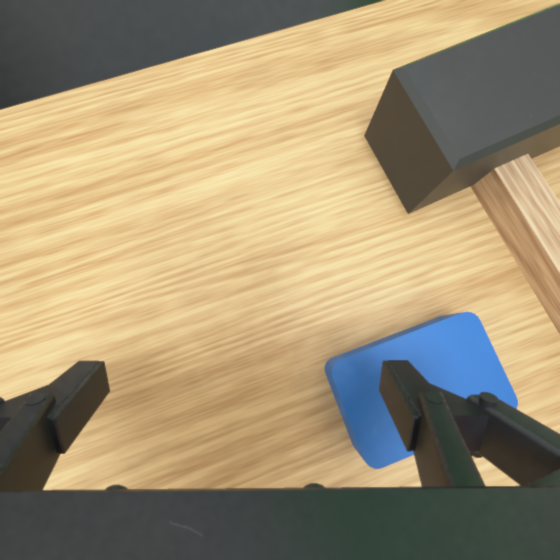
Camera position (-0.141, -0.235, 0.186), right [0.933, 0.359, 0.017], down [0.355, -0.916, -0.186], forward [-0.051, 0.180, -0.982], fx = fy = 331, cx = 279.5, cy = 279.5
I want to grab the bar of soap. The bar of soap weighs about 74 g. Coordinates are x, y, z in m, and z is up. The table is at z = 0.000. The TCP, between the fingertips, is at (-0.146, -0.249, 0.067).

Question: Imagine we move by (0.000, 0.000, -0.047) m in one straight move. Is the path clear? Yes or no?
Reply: No
